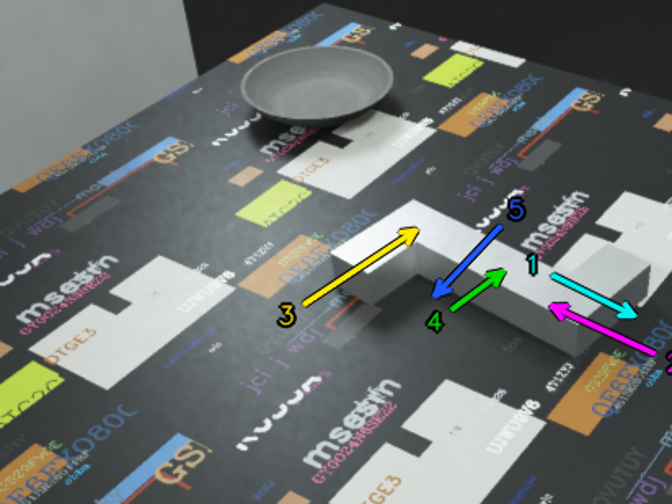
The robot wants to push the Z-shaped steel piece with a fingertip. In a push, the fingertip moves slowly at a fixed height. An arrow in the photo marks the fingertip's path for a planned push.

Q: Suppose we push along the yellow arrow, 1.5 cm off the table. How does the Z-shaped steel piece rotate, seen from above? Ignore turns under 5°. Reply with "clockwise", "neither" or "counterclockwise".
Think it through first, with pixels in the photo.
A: The push goes from (304, 303) to (415, 230).
In the photo, it goes mostly right.
The center of mass is at (490, 274).
The push's line passes above the center of mass.
Pushing right, above the center of mass, turns it clockwise.
Answer: clockwise
